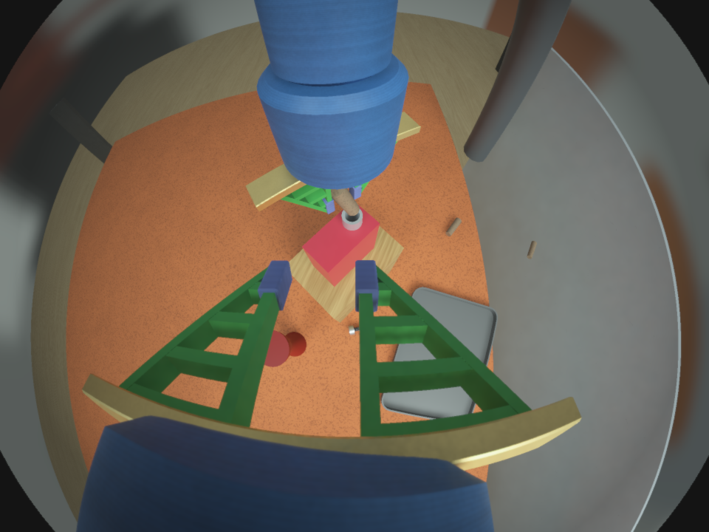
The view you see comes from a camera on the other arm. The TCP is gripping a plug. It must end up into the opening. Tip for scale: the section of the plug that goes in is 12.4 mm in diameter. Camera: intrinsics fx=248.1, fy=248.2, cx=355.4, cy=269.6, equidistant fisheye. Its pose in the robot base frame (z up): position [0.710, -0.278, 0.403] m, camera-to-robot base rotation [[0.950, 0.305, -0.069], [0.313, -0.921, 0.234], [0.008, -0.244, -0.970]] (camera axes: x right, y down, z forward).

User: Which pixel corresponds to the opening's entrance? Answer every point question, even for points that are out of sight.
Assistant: (352, 215)
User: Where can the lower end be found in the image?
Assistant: (352, 209)
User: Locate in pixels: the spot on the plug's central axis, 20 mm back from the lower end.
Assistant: (344, 199)
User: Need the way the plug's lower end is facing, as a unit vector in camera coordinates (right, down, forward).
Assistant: [0.29, 0.15, 0.94]
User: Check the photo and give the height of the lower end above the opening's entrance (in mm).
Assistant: 11.4
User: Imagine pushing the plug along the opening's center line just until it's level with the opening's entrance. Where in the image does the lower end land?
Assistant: (352, 215)
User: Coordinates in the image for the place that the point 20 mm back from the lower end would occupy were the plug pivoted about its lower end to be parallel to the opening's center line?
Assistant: (352, 197)
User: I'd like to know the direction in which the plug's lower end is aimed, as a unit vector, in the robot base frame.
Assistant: [0.26, 0.17, -0.95]
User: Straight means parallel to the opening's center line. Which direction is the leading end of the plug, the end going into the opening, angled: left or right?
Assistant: right
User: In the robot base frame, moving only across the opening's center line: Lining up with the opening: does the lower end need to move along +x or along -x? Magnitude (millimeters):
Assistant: 0.8 mm -x
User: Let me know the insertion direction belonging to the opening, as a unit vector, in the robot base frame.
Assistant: [0.00, 0.00, -1.00]
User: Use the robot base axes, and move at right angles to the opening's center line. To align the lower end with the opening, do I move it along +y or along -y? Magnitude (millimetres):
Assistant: 0.2 mm +y
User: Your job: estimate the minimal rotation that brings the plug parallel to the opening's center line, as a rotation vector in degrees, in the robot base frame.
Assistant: [-10, 15, 0]
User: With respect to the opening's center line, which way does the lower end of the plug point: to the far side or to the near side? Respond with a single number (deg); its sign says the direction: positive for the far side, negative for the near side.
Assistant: +5
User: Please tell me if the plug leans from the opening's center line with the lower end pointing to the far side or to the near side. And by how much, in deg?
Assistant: 5° to the far side
